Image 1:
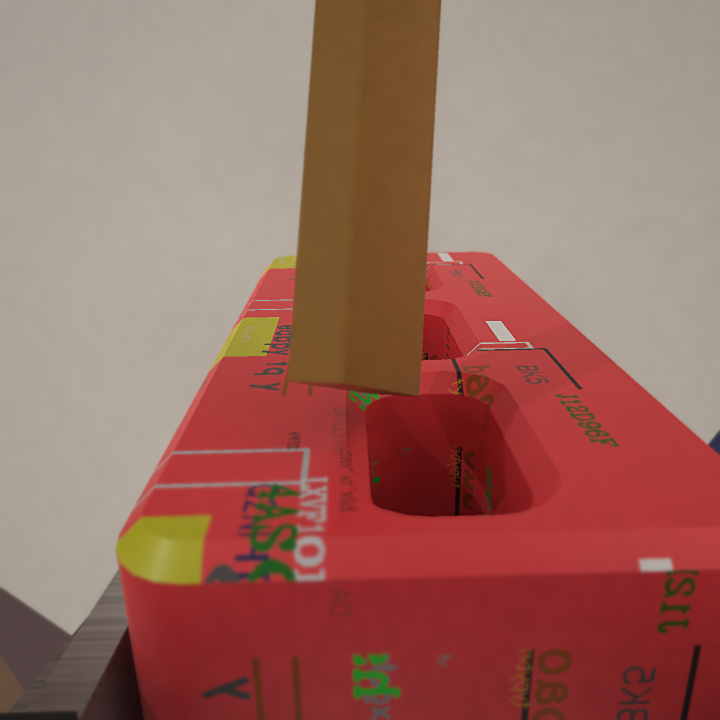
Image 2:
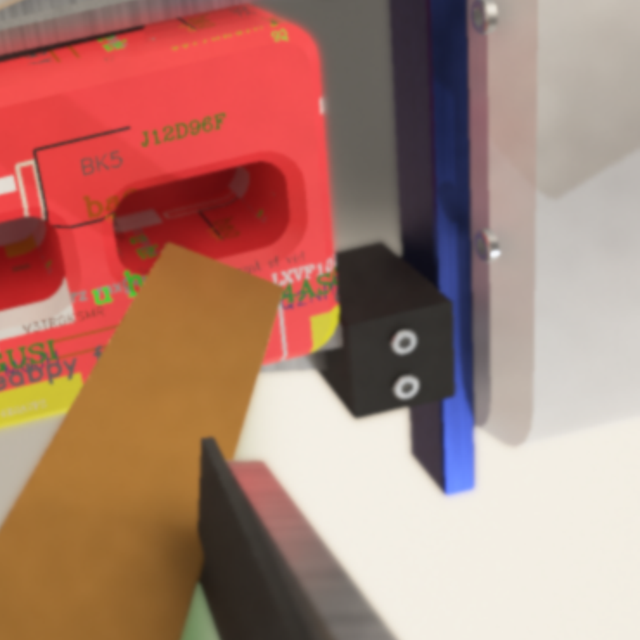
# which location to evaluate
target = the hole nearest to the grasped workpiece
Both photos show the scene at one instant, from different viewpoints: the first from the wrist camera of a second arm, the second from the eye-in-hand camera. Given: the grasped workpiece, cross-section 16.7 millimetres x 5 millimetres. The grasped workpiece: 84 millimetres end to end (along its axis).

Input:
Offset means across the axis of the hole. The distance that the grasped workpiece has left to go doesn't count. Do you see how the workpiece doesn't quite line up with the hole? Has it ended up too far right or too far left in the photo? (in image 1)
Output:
It's ended up too far left.
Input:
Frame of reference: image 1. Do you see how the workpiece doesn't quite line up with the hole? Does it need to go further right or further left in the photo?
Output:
It needs to go further right.
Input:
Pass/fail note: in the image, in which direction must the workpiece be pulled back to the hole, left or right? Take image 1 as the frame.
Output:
Right
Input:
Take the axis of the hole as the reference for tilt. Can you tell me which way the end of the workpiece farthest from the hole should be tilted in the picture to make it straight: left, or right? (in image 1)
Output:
Left
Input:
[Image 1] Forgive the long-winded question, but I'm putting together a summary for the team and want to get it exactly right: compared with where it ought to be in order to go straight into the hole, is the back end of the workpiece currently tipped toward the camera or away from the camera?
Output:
Away
